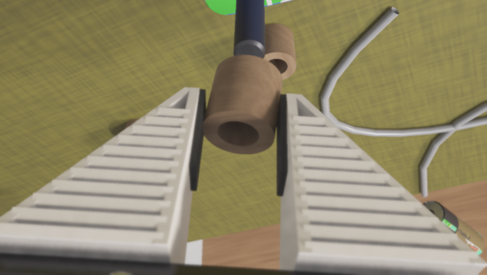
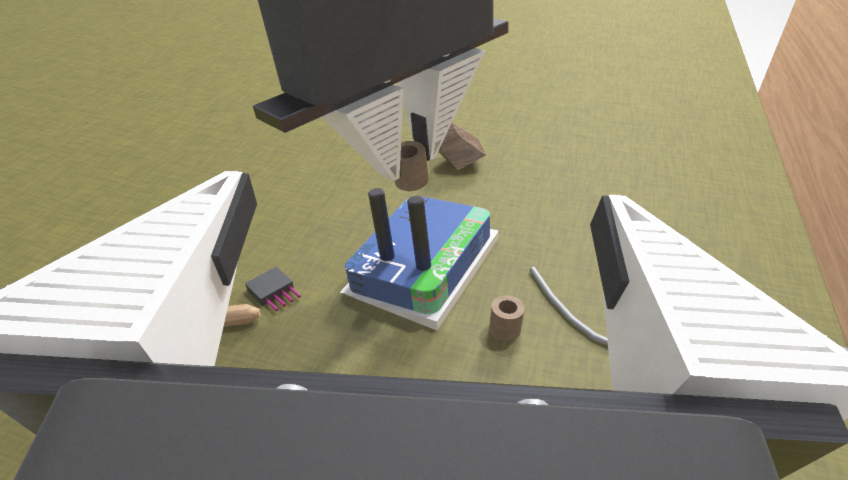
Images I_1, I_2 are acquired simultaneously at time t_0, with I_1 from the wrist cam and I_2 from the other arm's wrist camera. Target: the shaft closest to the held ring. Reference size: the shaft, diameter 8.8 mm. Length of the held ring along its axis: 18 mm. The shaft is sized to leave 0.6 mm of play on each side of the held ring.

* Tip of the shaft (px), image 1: (249, 54)
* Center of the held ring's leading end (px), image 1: (249, 78)
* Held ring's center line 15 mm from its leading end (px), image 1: (239, 124)
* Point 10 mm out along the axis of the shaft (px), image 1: (248, 79)
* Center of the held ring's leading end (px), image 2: (411, 180)
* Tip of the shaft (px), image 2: (415, 199)
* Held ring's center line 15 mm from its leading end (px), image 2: (408, 156)
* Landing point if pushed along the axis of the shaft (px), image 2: (414, 198)
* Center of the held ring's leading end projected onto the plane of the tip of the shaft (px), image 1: (249, 51)
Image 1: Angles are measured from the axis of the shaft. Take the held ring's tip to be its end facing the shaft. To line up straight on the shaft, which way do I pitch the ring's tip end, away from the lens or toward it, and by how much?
Away from the lens, 7°
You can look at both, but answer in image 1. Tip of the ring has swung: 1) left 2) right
2
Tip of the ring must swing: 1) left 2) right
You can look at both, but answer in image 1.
1
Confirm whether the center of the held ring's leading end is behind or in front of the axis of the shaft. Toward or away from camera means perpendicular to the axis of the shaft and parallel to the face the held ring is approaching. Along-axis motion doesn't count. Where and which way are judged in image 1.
In front
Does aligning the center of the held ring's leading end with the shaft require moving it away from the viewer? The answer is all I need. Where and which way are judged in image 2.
No
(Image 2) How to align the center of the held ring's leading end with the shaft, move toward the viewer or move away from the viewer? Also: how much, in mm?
Toward, 0.7 mm
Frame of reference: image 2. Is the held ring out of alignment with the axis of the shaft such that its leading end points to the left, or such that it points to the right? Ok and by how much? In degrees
Right, 1°
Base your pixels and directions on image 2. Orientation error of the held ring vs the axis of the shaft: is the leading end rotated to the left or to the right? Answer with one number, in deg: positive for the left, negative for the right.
-1
